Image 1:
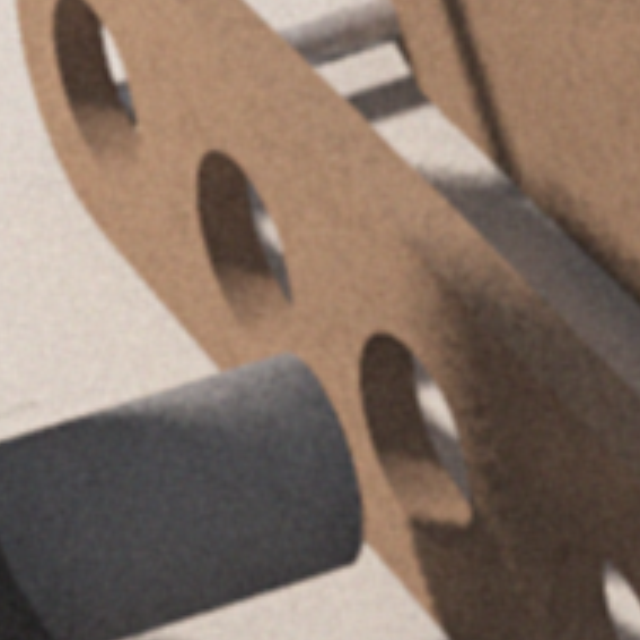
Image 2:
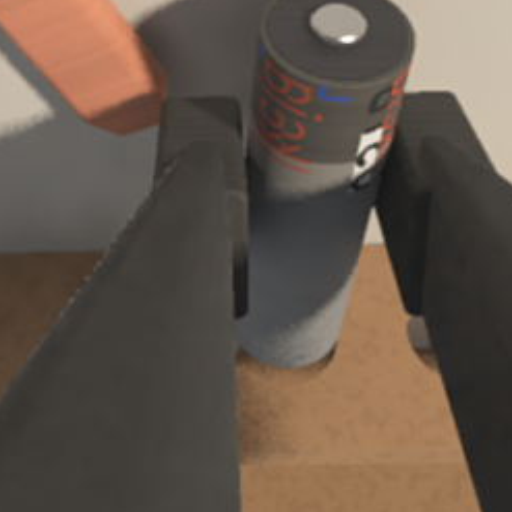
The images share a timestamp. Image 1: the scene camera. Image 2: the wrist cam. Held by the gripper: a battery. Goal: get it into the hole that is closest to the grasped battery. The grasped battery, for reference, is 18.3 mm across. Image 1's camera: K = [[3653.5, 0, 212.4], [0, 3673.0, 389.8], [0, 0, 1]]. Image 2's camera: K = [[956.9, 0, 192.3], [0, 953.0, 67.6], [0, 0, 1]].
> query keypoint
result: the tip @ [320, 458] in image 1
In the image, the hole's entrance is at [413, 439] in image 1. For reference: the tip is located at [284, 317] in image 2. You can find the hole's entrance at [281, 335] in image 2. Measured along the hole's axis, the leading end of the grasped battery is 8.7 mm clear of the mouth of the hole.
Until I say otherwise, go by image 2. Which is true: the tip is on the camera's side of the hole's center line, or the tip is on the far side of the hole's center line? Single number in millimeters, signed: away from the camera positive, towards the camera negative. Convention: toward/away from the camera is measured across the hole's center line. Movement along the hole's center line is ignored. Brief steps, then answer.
Image 2: tip at [284, 317], hole at [281, 335]
Image 1: tip at [320, 458], hole at [413, 439]
Let g be the gap along the axis, d the offset away from image 2's camera, and s the offset to the right in image 2
s ≈ 0.3 mm
In image 2 it looks 2.9 mm out along the axis: 0.49 g + 0.87 d = 2.9
In image 1 it looks 7.7 mm out along the axis: 0.93 g + 0.28 d + 0.24 s = 7.7
Solving: g = 8.7 mm, d = -1.5 mm
=> -1.5
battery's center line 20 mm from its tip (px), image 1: [94, 530]
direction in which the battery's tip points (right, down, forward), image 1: [0.92, -0.28, 0.28]
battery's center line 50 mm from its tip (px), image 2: [321, 114]
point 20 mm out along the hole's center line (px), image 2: [285, 271]
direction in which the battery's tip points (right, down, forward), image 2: [-0.03, 0.70, 0.71]
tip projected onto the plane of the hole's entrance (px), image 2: [282, 343]
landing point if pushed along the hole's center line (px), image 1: [412, 424]
